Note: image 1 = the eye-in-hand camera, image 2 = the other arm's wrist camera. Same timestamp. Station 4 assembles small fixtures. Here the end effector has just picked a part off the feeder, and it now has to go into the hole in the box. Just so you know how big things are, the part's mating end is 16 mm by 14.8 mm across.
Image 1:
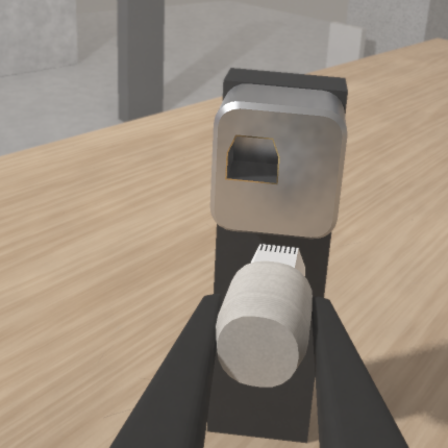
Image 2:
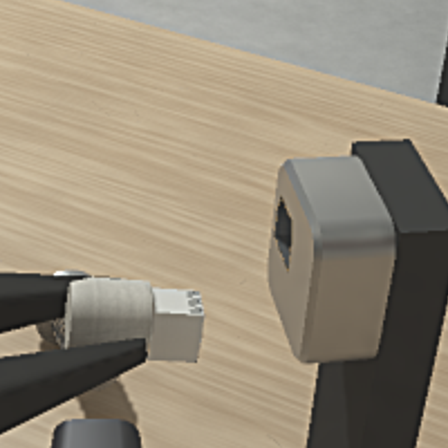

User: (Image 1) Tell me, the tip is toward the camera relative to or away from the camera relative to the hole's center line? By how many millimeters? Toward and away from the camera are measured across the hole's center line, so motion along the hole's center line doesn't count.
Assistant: 21.1 mm away
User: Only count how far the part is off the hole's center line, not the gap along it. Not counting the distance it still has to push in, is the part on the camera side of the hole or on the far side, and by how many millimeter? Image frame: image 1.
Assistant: On the far side, 21.1 mm.
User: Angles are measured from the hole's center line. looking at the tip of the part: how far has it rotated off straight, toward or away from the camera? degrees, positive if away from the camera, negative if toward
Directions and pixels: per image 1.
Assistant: +6°
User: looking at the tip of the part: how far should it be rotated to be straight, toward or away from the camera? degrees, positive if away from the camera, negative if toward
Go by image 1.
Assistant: -6°
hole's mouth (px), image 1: [252, 159]
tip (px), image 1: [277, 269]
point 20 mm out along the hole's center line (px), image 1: [245, 188]
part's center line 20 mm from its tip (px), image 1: [268, 309]
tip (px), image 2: [198, 324]
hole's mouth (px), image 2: [283, 230]
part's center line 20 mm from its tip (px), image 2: [127, 319]
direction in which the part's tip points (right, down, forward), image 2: [0.98, 0.08, 0.19]
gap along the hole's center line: 25.3 mm
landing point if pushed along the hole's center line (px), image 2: [285, 317]
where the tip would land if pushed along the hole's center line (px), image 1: [282, 222]
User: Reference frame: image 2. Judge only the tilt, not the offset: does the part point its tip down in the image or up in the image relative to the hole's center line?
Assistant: down
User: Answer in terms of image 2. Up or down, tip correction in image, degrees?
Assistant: Up 8°
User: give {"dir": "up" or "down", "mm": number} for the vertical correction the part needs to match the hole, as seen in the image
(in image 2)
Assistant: {"dir": "up", "mm": 24.5}
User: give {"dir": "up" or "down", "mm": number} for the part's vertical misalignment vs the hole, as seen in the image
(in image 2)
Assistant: {"dir": "down", "mm": 24.5}
